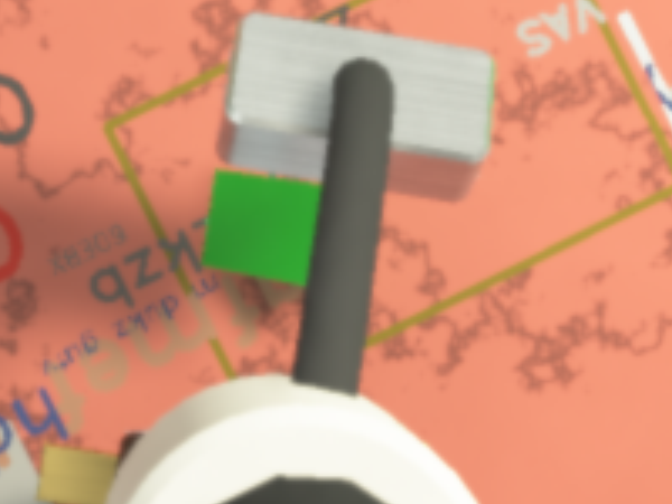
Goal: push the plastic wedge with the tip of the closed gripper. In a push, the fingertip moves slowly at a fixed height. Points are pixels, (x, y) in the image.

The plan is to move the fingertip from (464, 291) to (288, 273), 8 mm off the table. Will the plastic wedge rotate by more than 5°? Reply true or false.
true
